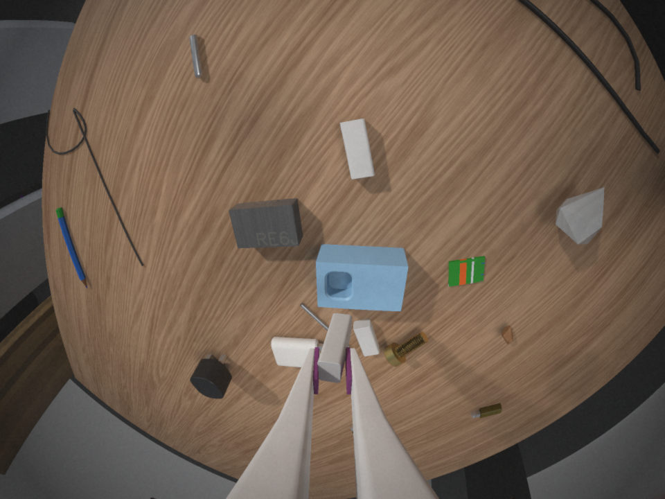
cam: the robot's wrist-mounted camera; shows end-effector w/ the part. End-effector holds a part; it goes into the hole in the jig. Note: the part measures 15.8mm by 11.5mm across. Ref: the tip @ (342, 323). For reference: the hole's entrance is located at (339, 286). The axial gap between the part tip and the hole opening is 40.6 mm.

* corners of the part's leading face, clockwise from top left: (332, 312), (352, 314), (351, 334), (332, 332)
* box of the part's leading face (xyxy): [332, 312, 352, 334]
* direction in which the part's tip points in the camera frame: [0.19, -0.42, 0.88]
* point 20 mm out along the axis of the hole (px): (336, 303)
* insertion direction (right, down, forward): [0.11, -0.46, 0.88]
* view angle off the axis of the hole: 35°
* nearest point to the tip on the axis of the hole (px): (332, 324)
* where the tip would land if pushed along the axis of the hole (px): (347, 285)
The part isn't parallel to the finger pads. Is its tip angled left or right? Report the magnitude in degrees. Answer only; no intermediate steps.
11° right
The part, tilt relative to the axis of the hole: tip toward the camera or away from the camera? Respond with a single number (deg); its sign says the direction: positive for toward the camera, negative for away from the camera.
-1
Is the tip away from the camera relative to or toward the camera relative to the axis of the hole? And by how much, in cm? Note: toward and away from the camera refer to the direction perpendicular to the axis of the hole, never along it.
0.20 cm toward
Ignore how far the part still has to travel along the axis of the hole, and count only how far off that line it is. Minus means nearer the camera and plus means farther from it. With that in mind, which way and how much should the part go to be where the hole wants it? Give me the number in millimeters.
+2.0 mm
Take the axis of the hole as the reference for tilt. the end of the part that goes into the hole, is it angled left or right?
right
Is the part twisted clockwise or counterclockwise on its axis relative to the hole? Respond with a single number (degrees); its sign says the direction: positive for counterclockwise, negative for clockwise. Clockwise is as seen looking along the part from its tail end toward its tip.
0
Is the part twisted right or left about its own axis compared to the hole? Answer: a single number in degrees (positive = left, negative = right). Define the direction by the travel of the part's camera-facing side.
0
